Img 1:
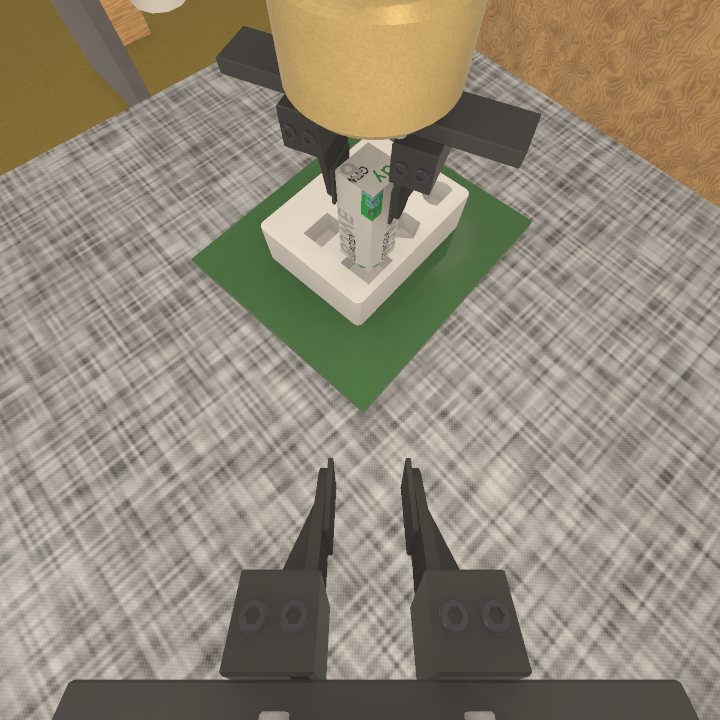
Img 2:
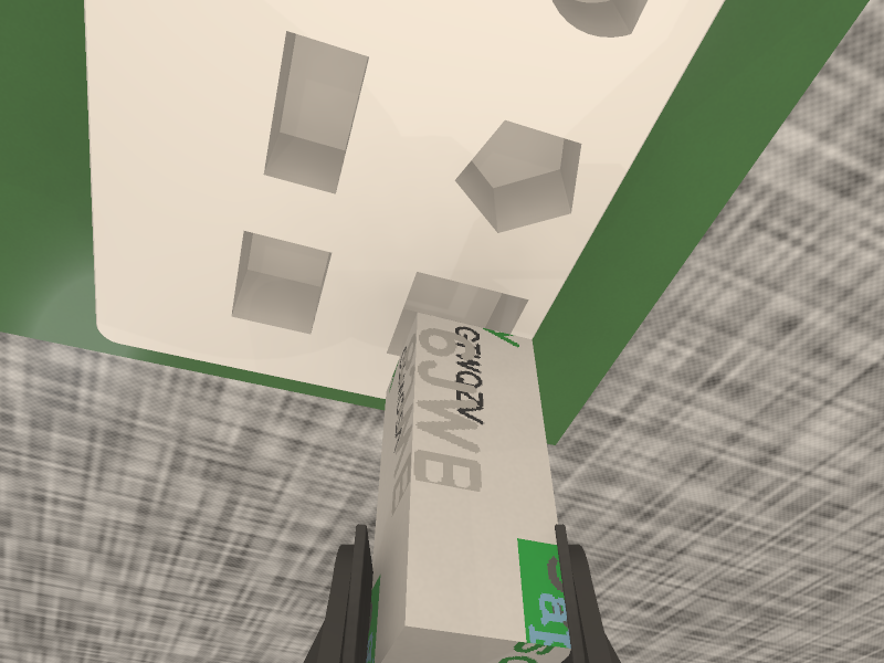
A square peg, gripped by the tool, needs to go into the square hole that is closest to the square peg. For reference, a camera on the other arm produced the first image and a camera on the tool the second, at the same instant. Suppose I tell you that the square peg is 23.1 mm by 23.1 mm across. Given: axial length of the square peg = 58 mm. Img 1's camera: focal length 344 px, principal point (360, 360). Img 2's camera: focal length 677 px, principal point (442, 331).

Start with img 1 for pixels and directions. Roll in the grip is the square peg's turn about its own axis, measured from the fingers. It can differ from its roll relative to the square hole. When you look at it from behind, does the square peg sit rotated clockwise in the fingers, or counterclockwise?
clockwise
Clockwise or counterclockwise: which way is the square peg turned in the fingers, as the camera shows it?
clockwise
